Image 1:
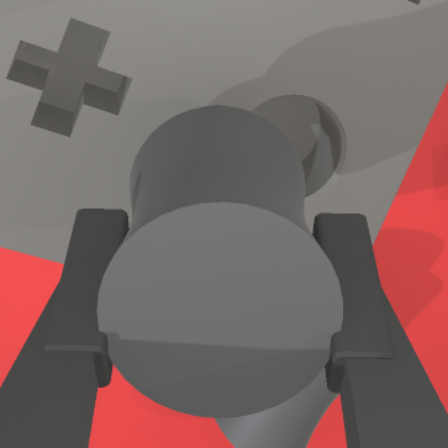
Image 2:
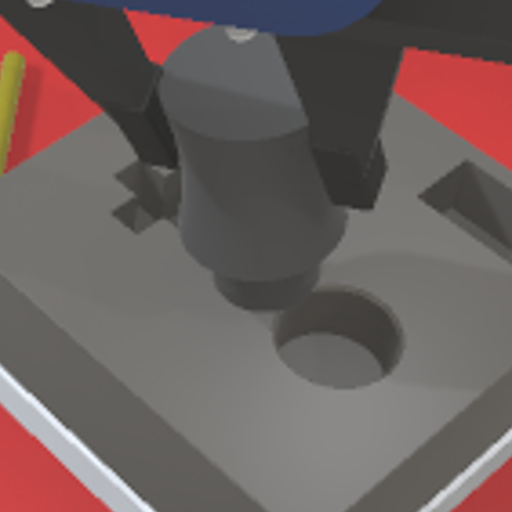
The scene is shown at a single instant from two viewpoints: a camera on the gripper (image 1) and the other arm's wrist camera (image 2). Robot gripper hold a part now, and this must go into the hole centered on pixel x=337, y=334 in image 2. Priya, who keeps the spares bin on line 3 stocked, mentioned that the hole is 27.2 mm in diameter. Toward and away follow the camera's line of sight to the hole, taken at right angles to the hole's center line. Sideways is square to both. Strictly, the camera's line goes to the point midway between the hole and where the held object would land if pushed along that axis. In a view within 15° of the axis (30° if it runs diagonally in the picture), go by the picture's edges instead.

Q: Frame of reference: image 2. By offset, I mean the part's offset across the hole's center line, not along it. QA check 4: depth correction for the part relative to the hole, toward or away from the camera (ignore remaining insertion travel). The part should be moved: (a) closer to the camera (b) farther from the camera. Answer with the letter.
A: a

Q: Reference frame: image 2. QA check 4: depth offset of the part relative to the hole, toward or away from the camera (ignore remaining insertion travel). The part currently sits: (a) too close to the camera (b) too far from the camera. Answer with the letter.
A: b

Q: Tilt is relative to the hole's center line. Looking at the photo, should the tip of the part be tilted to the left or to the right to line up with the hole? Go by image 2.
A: To the left.

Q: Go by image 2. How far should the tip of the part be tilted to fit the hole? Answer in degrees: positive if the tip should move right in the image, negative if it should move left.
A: -9°

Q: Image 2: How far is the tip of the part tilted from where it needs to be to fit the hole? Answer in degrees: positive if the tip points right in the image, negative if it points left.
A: +9°

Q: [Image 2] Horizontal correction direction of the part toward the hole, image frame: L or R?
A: R
